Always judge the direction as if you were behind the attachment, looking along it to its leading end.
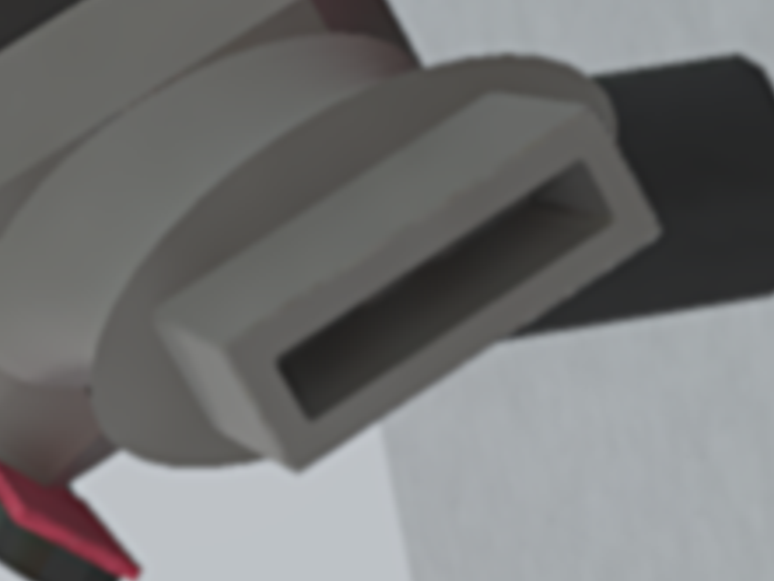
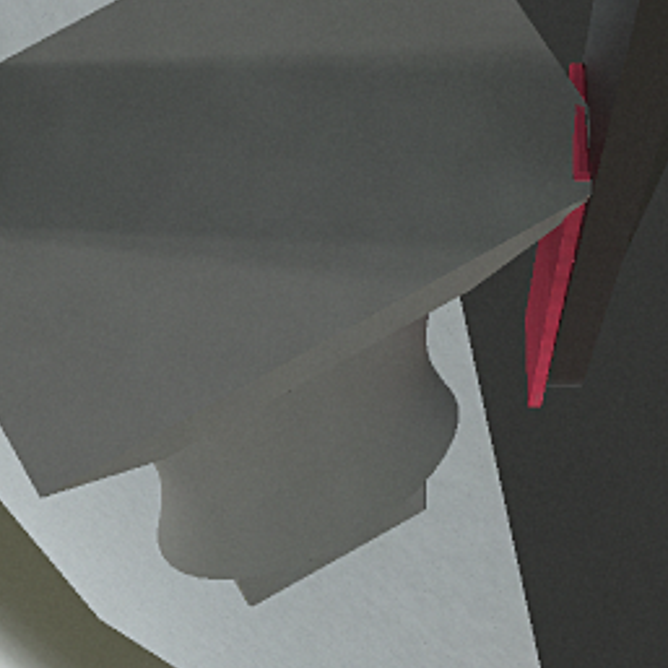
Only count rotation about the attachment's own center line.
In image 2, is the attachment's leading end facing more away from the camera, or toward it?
away

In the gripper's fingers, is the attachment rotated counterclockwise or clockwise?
counterclockwise

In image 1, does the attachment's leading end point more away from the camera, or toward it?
toward
